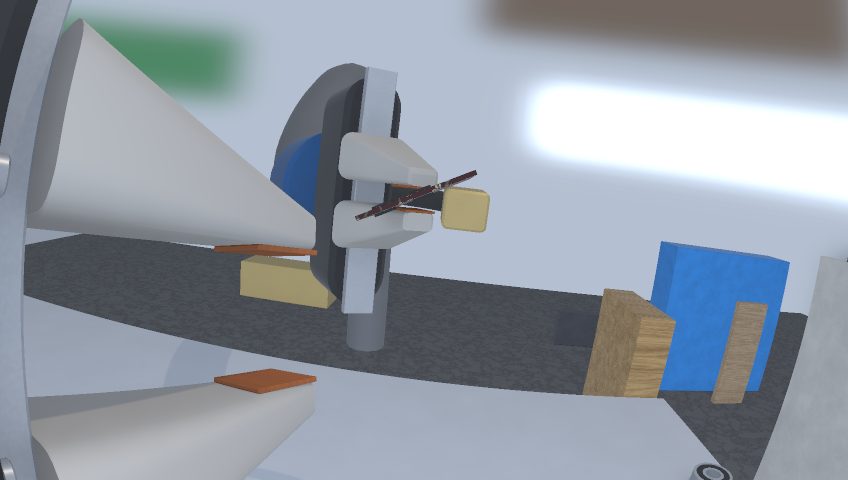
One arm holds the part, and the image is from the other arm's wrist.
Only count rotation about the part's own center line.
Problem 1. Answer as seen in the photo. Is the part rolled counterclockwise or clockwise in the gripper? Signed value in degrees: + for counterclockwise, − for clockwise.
27

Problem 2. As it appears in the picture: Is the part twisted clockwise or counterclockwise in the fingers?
Counterclockwise

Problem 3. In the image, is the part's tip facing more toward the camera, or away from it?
Toward

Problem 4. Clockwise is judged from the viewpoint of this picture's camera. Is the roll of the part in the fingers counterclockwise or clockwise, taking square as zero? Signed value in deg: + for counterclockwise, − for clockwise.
27
